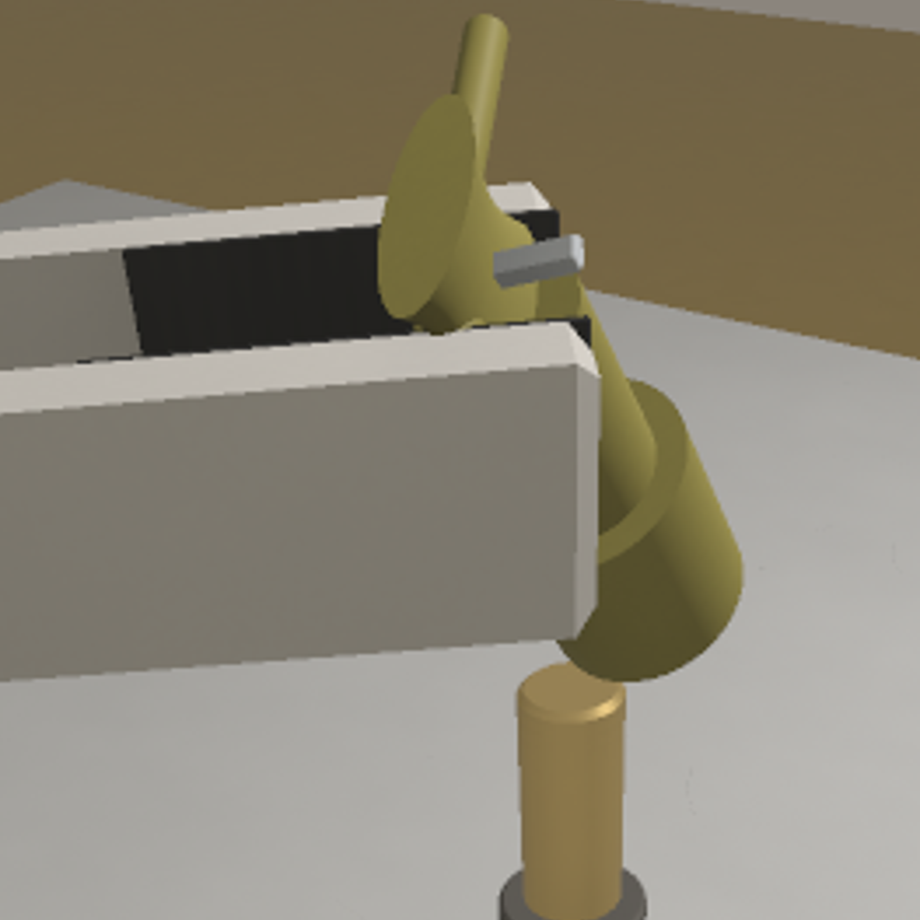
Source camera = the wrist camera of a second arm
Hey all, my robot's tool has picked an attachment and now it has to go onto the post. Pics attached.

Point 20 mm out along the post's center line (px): (569, 507)
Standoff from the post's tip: 10.1 mm
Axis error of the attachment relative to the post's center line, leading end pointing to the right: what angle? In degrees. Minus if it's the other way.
19
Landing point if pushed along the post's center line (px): (643, 681)
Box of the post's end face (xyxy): [523, 661, 618, 712]
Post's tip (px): (570, 686)
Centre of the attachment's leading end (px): (646, 594)
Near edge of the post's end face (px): (569, 712)
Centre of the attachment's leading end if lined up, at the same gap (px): (570, 600)
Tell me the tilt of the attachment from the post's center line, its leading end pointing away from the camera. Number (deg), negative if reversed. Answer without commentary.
29
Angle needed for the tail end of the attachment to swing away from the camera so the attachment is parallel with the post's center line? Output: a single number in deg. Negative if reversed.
29
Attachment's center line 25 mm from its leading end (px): (562, 445)
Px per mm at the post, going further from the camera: 5.0
